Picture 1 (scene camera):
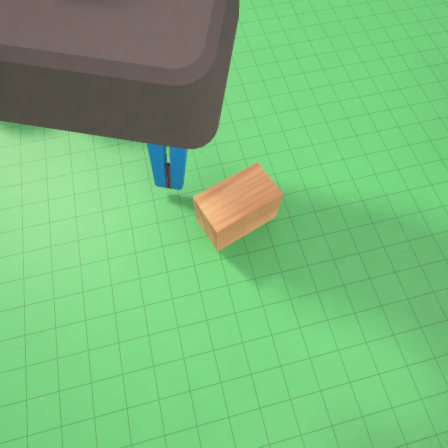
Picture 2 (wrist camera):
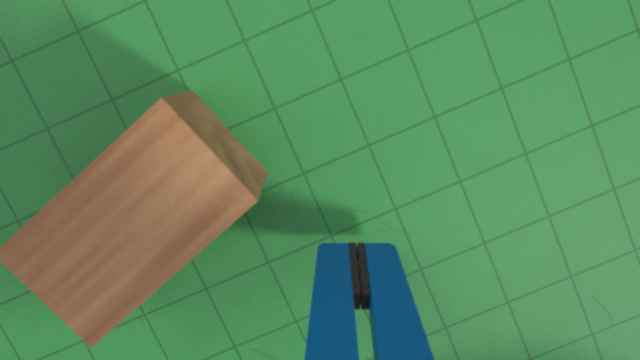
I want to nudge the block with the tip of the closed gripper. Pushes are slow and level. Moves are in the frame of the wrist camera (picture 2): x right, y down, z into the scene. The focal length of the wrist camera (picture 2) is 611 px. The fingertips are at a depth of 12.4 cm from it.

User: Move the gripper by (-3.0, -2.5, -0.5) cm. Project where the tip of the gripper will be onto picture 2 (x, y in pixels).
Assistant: (204, 125)

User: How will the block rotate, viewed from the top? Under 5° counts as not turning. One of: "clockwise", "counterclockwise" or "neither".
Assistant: counterclockwise

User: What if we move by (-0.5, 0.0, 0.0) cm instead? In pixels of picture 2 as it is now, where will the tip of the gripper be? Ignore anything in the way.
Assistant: (329, 249)
